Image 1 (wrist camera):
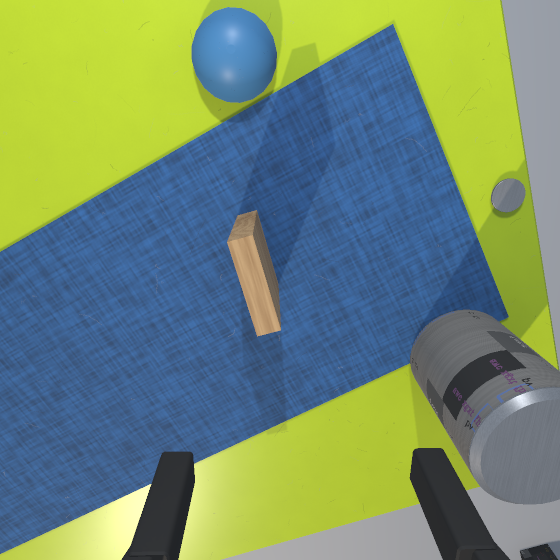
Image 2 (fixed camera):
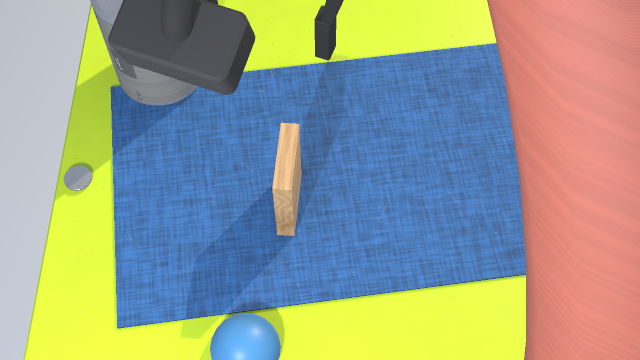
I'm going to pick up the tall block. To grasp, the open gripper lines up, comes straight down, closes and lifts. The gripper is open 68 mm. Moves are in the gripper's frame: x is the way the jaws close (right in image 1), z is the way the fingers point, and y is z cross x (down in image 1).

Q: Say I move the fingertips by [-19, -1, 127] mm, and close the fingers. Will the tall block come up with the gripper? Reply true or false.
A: true

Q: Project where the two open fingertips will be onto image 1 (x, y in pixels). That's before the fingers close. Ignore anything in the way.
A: [196, 310] and [312, 309]

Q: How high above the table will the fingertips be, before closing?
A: 54 mm

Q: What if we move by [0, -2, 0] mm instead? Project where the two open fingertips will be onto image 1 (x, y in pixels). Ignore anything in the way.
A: [194, 462] and [411, 459]

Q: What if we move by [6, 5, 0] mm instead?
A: [214, 478] and [428, 475]

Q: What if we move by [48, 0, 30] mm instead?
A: [332, 407] and [509, 405]

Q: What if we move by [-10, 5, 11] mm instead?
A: [171, 457] and [370, 454]

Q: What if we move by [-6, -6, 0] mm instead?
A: [174, 451] and [394, 448]

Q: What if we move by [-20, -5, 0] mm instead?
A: [127, 454] and [348, 451]

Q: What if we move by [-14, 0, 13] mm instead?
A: [159, 440] and [359, 437]

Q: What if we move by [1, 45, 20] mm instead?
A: [212, 522] and [386, 519]
